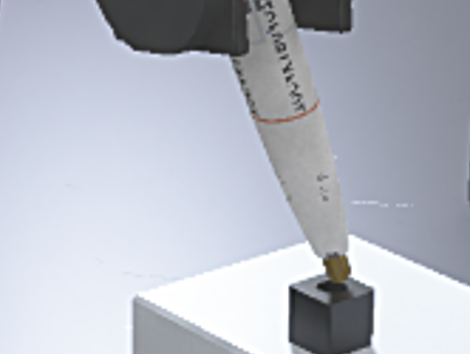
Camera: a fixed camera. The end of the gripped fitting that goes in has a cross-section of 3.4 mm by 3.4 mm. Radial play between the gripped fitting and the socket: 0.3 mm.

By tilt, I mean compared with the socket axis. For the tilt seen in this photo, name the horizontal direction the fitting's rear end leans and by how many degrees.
Left, 18°

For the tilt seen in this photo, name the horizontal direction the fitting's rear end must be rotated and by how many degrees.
Right, 18°

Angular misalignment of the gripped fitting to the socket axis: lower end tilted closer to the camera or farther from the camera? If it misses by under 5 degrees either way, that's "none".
farther

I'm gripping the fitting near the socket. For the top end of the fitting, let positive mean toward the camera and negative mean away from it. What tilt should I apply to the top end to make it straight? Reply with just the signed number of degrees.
-11

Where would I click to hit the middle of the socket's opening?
(332, 287)

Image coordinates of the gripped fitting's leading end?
(341, 277)

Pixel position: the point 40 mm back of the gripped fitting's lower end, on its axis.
(255, 18)

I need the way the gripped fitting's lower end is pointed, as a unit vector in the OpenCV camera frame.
[0.28, 0.77, 0.57]

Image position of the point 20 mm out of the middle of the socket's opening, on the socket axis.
(338, 146)

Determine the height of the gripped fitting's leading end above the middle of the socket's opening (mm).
1.0 mm

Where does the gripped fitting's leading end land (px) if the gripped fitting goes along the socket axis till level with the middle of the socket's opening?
(340, 284)

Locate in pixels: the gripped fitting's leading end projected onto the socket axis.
(332, 279)
